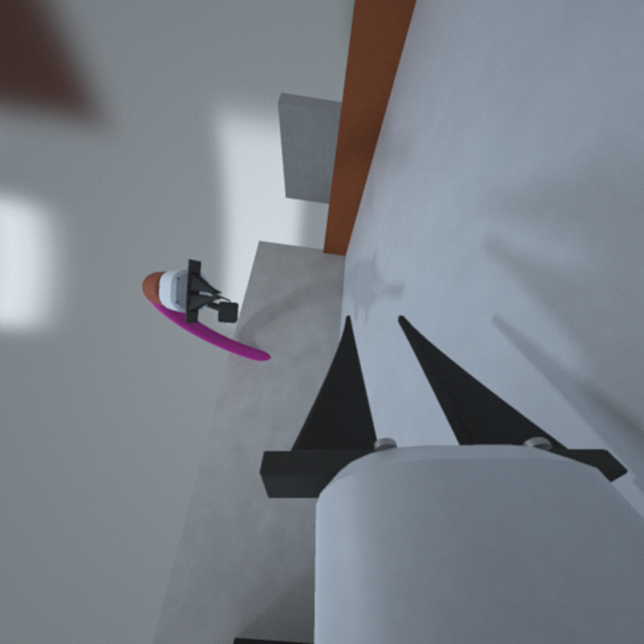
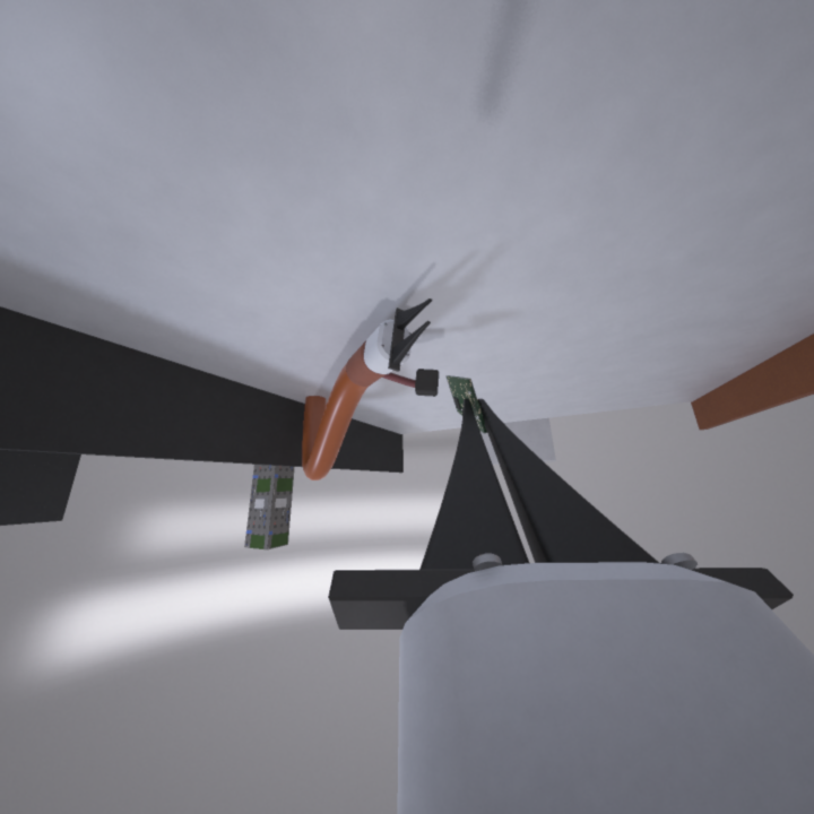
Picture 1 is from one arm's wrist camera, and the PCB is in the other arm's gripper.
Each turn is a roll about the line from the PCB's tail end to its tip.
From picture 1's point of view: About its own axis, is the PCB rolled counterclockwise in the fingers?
no

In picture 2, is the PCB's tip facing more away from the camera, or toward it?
away
